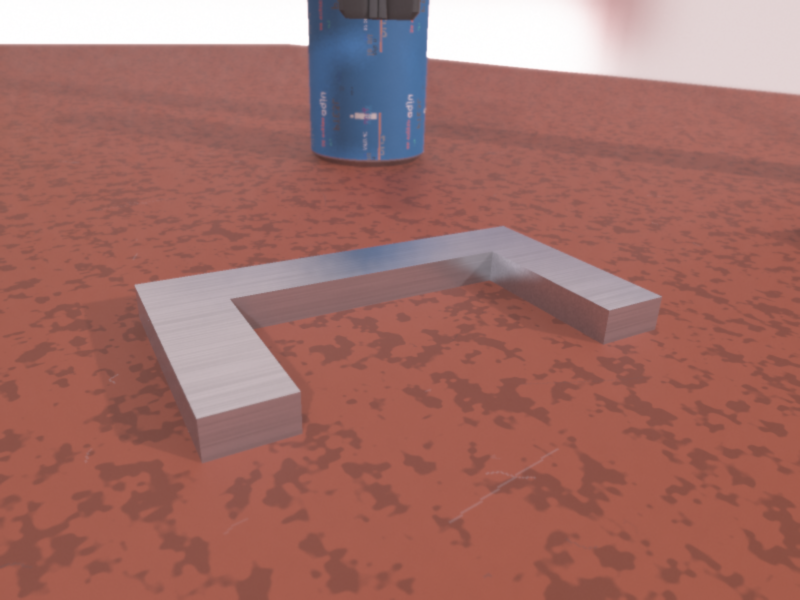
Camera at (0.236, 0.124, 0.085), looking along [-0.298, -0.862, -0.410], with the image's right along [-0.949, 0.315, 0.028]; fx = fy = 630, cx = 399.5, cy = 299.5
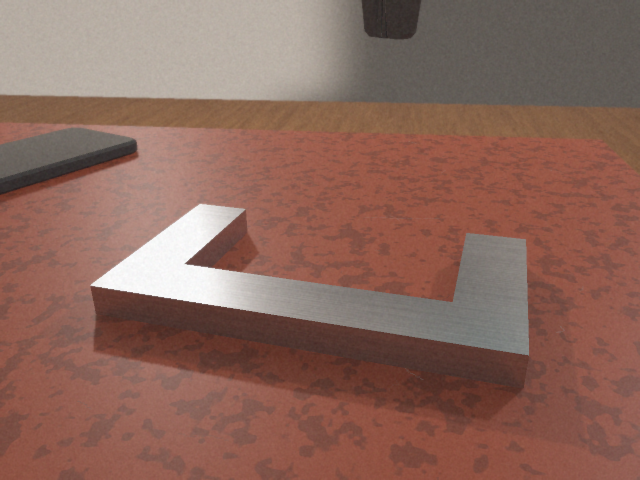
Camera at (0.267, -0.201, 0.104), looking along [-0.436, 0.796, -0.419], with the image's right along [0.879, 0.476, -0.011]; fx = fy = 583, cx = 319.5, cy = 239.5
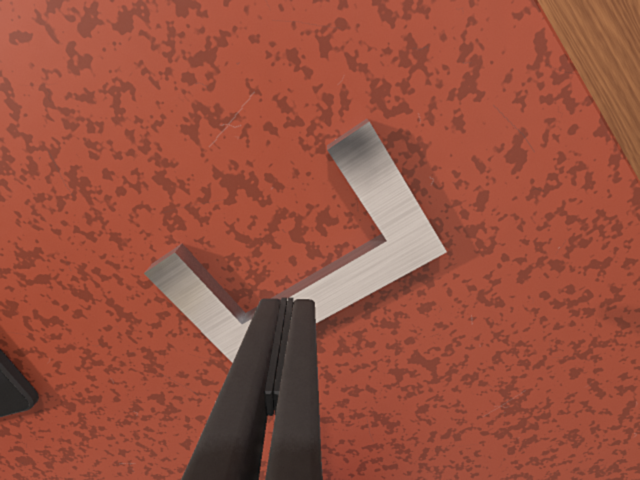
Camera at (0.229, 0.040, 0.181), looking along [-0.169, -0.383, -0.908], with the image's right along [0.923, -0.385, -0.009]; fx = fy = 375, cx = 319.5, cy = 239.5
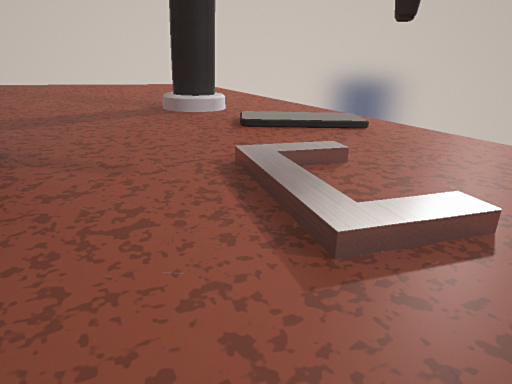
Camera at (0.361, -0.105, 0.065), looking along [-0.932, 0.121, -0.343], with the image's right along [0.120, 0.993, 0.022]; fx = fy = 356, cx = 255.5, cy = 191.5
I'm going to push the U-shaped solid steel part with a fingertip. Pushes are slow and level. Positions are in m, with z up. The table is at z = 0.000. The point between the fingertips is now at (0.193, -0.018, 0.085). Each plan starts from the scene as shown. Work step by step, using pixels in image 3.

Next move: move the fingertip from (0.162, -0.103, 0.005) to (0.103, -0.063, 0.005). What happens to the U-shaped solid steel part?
Center of mass: (304, 272)
Path: (311, 355) to (191, 335)
Looking along the push, its line passes 0.056 m left of the center of mass.
Pushing on the left turns it clockwise.
Answer: It slides, and turns clockwise by about 15° (seen from above).

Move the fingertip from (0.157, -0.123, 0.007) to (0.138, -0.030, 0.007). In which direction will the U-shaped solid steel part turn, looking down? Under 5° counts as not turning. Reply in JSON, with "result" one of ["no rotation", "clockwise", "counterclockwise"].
Center of mass: (304, 272)
Path: (316, 382) to (216, 271)
Looking along the push, its line passes 0.039 m left of the center of mass.
Pushing on the left turns it clockwise.
Answer: {"result": "clockwise"}

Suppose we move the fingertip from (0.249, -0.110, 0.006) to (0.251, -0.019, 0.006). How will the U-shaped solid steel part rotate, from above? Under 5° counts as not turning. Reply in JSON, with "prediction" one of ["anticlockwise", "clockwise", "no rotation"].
Center of mass: (304, 272)
Path: (455, 320) to (412, 173)
Looking along the push, its line passes 0.068 m right of the center of mass.
Pushing on the right turns it counterclockwise.
Answer: {"prediction": "anticlockwise"}

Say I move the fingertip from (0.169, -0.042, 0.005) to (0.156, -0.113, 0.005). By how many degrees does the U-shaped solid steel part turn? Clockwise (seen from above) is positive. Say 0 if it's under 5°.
Center of mass: (304, 272)
Path: (277, 268) to (307, 369)
Looking along the push, its line passes 0.014 m right of the center of mass.
Pushing on the right turns it counterclockwise.
Answer: -21

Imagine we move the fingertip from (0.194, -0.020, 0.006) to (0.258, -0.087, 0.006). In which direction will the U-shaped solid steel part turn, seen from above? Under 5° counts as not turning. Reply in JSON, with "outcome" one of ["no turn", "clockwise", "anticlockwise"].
Center of mass: (304, 272)
Path: (304, 217) to (461, 283)
Looking along the push, its line passes 0.029 m left of the center of mass.
Pushing on the left turns it clockwise.
Answer: {"outcome": "clockwise"}
